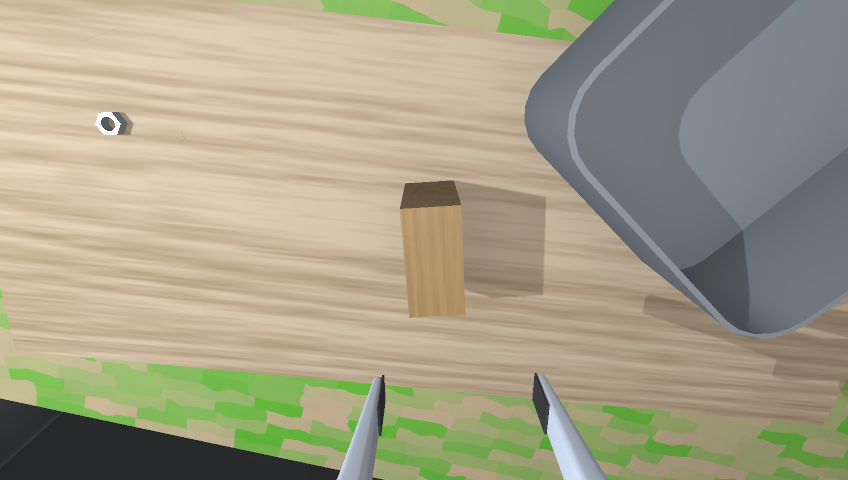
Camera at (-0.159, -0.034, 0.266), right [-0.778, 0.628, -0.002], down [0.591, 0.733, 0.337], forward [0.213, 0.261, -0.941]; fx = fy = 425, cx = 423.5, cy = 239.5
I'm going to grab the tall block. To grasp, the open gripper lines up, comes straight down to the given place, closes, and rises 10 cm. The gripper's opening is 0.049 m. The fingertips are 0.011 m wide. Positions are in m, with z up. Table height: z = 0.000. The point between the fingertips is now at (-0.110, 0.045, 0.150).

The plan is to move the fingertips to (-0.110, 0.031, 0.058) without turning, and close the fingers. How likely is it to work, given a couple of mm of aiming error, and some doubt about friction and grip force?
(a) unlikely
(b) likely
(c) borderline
c

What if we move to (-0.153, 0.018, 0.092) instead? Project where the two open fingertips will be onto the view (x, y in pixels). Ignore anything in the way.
(433, 202) and (549, 201)

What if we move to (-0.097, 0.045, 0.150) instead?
(357, 406) and (502, 405)

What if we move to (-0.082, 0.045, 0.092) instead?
(351, 337) and (454, 335)

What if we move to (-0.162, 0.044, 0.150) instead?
(512, 297) and (674, 295)
